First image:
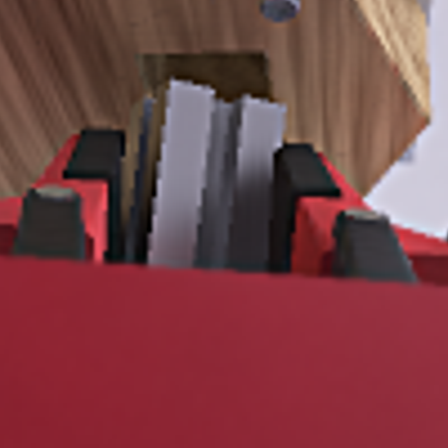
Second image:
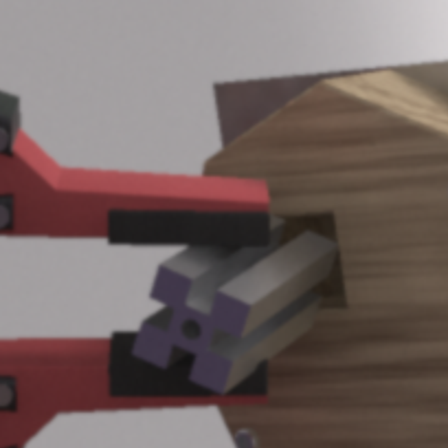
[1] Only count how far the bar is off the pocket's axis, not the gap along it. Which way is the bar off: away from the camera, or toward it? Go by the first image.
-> toward
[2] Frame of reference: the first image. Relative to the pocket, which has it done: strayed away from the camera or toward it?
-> toward
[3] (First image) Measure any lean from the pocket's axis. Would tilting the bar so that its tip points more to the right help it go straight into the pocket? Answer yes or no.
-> no
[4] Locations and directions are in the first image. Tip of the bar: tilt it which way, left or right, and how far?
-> 4° to the left
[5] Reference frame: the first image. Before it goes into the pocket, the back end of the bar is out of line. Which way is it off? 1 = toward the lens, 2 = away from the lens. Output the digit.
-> 2
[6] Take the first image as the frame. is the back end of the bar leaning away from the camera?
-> yes
